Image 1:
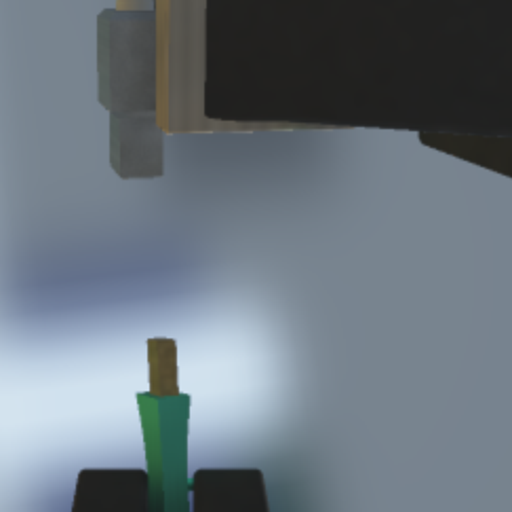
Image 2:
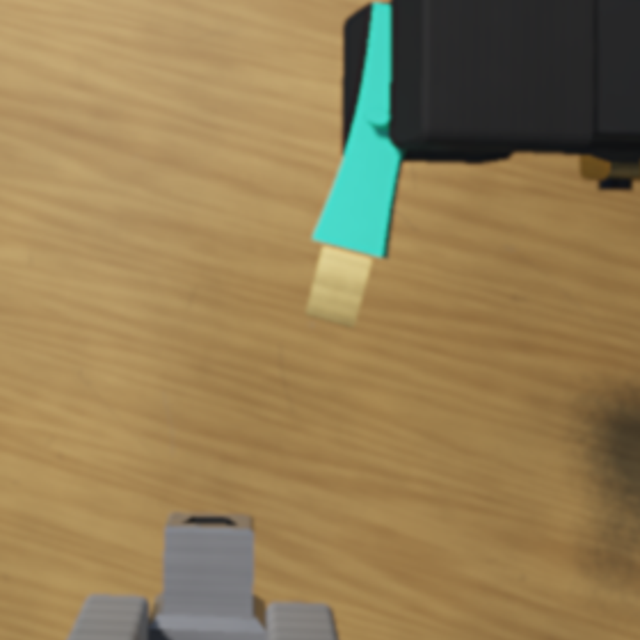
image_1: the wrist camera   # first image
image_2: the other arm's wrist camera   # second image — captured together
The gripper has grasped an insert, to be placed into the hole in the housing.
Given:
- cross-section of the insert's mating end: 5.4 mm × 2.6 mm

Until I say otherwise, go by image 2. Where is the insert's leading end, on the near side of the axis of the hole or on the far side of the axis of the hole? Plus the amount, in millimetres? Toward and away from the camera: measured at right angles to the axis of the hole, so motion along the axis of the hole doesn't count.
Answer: Near side, 0.8 mm
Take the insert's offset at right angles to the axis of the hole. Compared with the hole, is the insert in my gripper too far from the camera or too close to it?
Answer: It's too close to the camera.
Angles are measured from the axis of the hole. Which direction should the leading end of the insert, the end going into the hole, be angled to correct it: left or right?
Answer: right
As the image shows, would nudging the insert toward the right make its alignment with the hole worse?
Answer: Yes
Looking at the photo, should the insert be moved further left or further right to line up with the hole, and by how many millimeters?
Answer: Further left, 12.8 mm
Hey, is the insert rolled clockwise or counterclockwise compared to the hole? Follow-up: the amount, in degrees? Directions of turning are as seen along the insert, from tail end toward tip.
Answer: Clockwise, 15°
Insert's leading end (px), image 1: (159, 339)
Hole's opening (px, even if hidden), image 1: (136, 173)
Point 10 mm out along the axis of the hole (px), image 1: (136, 237)
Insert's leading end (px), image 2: (331, 321)
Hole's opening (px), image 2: (210, 520)
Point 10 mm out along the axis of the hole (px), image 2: (211, 428)
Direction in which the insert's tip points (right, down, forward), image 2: [-0.26, 0.97, -0.01]
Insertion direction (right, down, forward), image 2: [-0.02, 1.00, -0.03]
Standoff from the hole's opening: 22.2 mm
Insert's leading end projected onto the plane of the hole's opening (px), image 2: (328, 527)
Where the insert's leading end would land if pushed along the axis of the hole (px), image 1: (159, 189)
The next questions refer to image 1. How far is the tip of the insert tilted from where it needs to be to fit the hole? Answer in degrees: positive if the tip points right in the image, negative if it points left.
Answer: -3°
